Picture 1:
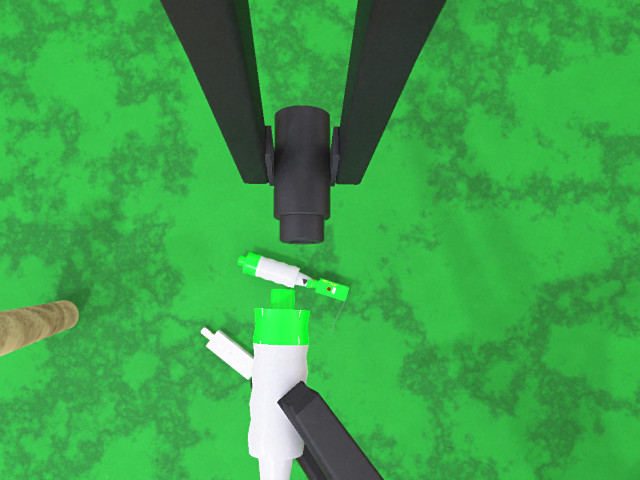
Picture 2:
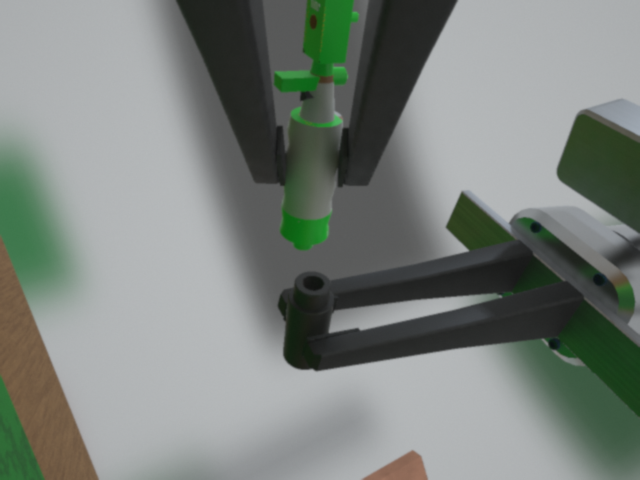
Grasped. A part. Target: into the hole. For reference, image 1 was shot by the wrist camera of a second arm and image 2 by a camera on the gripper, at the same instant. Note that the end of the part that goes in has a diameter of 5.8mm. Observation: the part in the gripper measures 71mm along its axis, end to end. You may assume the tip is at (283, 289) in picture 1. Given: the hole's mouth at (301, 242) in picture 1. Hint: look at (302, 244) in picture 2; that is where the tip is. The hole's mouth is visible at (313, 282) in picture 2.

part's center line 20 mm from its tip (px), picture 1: (279, 373)
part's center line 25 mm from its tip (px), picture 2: (311, 165)
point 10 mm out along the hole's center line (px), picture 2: (316, 256)
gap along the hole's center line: 11.5 mm
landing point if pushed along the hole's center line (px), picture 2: (299, 274)
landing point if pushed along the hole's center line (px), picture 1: (283, 243)

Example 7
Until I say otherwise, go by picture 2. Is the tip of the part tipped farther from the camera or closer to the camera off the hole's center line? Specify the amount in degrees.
2° closer

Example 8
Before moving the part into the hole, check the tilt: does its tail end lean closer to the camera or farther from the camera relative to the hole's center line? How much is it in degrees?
2° farther

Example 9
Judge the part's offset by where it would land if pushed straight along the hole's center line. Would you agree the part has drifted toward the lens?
No

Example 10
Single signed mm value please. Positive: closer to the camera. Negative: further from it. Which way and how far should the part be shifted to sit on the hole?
2.7

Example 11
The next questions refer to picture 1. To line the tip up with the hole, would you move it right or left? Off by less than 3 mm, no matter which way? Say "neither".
right

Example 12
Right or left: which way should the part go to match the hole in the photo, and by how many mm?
Right, 4.4 mm

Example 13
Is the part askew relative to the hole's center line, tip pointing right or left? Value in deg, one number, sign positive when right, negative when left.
2

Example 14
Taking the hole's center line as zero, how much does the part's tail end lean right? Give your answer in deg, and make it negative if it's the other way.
-2
